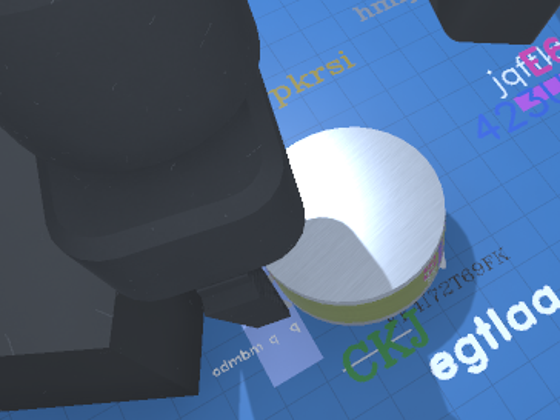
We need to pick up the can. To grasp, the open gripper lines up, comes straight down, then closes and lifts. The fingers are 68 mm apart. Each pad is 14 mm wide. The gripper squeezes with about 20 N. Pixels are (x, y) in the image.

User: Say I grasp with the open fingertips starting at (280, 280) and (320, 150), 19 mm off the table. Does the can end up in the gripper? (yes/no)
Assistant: no
